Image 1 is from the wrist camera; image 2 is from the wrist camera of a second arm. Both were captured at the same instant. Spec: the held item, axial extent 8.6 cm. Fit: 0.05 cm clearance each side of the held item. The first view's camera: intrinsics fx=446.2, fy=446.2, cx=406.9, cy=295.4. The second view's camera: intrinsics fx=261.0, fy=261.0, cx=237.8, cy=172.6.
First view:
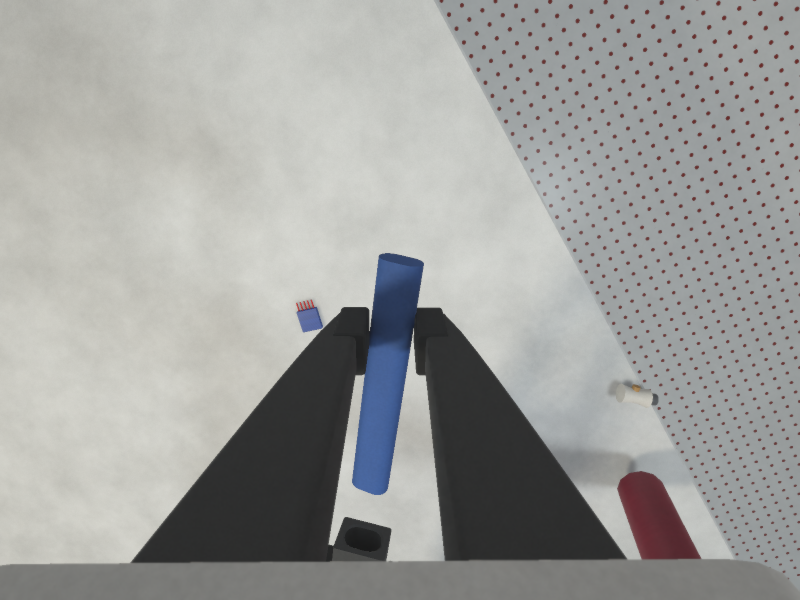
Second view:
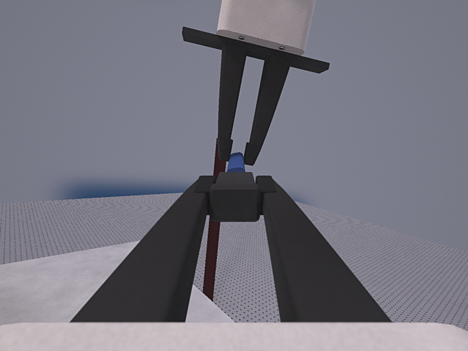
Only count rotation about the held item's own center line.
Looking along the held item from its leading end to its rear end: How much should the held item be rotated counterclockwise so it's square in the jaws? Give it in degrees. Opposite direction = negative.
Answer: -19
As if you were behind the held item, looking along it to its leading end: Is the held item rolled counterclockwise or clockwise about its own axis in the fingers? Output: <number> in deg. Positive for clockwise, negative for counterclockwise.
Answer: 19
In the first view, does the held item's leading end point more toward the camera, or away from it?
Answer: Away
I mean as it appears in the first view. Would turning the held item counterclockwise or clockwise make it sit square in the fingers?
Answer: Counterclockwise
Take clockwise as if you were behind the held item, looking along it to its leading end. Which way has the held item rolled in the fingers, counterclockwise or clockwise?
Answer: Clockwise
